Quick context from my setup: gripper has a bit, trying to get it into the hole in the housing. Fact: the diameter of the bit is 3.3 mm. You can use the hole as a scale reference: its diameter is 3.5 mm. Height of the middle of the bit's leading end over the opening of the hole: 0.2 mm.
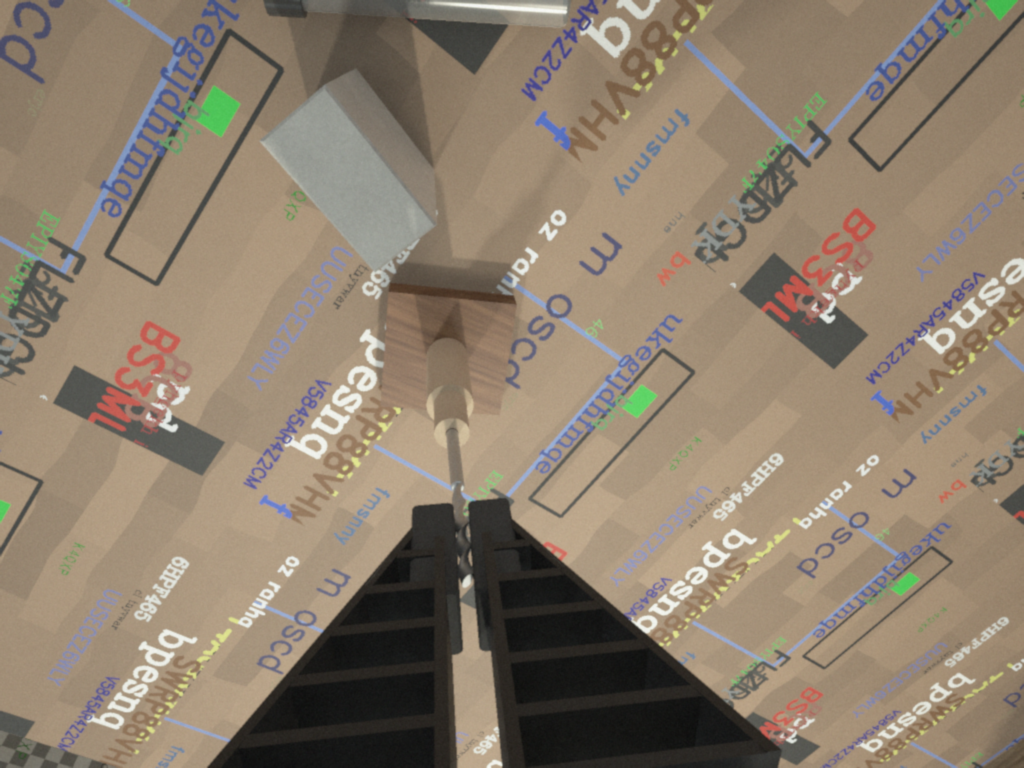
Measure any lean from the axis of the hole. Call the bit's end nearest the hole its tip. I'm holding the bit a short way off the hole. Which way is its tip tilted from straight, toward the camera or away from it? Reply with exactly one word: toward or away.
away

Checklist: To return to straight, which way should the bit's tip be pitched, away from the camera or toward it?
The tip should be pitched 3° toward the camera.

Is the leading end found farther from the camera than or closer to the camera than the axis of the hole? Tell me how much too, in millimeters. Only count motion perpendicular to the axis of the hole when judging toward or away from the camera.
0.1 mm closer

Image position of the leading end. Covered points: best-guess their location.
x=452, y=433

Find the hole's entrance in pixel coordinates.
x=451, y=433

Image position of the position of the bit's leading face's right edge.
x=458, y=433

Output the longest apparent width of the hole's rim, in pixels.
13

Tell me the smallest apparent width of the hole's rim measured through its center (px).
11

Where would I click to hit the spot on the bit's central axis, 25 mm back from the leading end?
x=457, y=483

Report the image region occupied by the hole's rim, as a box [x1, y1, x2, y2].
[445, 428, 458, 439]

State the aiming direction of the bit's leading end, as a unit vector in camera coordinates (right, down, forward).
[-0.13, -0.40, 0.91]

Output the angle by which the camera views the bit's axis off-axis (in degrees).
28

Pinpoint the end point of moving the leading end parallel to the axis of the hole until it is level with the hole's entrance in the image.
x=452, y=433
